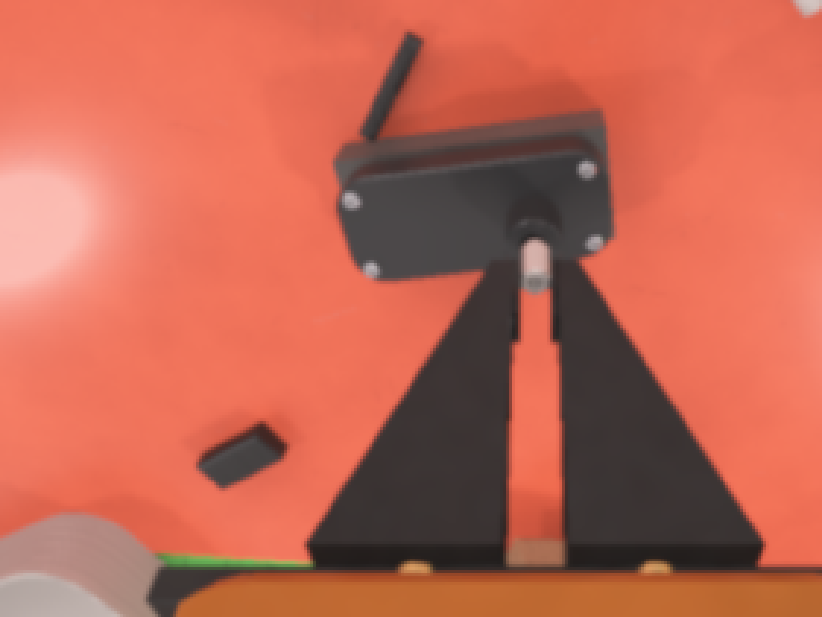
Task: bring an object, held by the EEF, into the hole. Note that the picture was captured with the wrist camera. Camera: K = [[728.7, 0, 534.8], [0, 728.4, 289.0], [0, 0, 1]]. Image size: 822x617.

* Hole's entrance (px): (533, 247)
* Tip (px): (535, 252)
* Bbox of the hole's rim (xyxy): [518, 234, 548, 260]
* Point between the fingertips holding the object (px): (535, 272)
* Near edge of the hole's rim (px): (533, 234)
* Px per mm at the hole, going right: 3.9
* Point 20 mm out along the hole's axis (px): (533, 287)
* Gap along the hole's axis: 4.0 mm
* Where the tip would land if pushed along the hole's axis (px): (535, 245)
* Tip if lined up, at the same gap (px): (533, 255)
